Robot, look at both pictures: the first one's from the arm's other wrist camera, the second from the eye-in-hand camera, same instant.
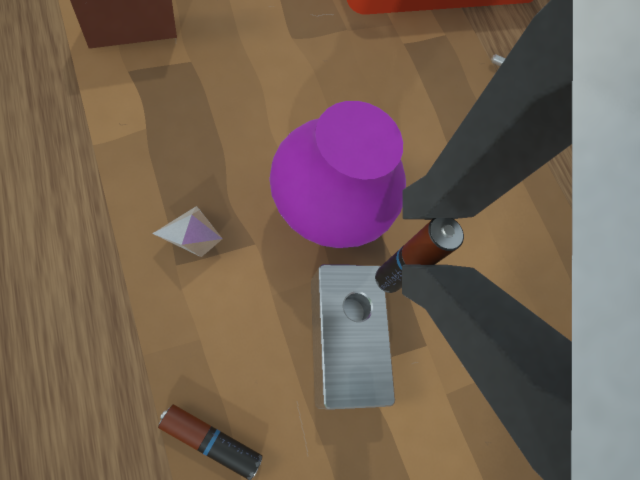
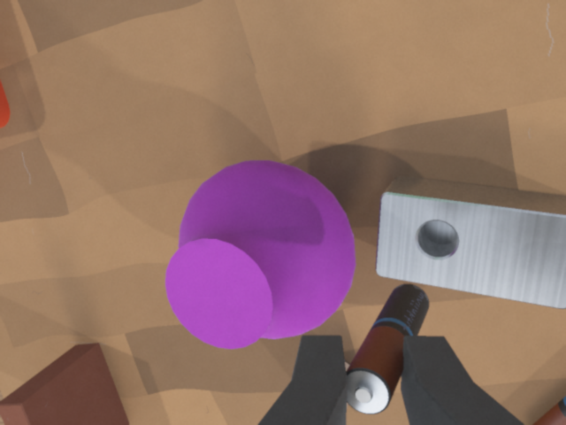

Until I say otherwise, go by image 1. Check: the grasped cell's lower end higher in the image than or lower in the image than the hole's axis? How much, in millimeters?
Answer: higher, 1 mm
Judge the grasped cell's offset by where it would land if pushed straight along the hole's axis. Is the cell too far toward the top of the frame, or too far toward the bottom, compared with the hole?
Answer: Too far toward the top
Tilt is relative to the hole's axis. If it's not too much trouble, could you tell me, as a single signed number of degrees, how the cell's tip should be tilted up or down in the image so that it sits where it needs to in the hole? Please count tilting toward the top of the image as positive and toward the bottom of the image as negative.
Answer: +1.5°
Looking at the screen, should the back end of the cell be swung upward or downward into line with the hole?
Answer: downward
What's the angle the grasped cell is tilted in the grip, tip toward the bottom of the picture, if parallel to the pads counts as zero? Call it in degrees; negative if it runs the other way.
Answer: 21.3
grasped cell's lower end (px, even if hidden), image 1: (388, 279)
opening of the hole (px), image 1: (357, 306)
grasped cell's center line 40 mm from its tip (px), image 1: (440, 237)
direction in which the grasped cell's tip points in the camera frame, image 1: [-0.23, 0.36, 0.90]
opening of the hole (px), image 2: (436, 239)
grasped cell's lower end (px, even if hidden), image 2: (409, 301)
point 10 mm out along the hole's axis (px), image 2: (432, 251)
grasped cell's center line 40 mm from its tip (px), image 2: (370, 381)
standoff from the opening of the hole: 44 mm
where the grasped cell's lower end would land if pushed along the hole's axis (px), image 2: (433, 242)
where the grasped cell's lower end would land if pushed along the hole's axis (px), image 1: (355, 304)
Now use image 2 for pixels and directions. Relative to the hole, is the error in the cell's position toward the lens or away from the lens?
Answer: Away from the lens
